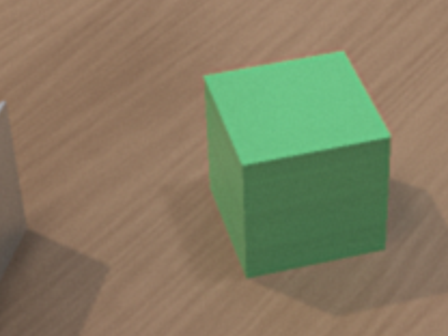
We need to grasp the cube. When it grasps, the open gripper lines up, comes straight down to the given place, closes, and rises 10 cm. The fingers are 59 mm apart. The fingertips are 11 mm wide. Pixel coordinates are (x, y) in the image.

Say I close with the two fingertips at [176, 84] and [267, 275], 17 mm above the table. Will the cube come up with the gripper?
Yes
